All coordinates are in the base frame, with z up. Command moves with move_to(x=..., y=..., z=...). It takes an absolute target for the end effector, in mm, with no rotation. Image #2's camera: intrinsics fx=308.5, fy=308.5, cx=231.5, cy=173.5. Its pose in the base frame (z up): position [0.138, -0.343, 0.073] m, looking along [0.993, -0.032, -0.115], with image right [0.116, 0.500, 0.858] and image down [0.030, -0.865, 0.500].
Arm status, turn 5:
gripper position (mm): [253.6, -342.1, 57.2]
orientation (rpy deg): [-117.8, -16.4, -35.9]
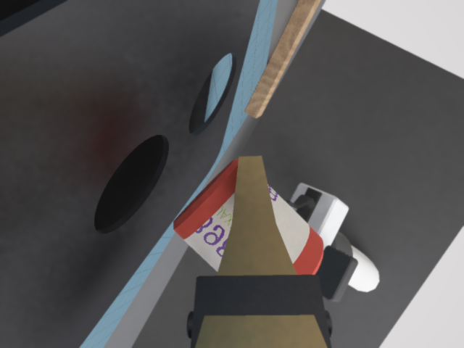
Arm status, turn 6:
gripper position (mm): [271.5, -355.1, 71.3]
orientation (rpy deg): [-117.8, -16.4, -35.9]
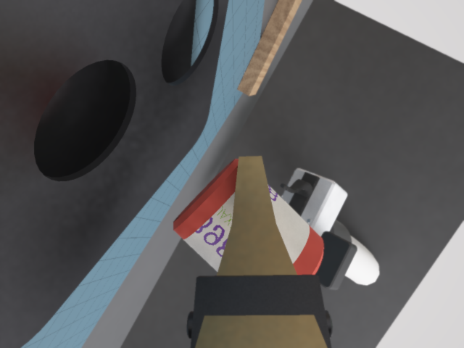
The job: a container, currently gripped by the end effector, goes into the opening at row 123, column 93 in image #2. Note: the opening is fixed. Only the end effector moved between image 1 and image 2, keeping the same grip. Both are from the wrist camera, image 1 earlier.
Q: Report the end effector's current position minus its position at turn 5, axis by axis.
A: [17.9, -13.0, 14.1]
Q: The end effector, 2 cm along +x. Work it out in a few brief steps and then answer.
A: Now at [271.5, -355.1, 71.3]
Move by [20.0, 0.0, 0.0]
x: 271.5 + 20.0 = 291.5
y: -355.1 + 0.0 = -355.1
z: 71.3 + 0.0 = 71.3
So: move_to(x=291.5, y=-355.1, z=71.3)
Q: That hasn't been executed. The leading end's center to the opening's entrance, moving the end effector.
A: move_to(x=238.1, y=-351.0, z=37.5)
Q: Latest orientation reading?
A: [-117.8, -16.4, -35.9]
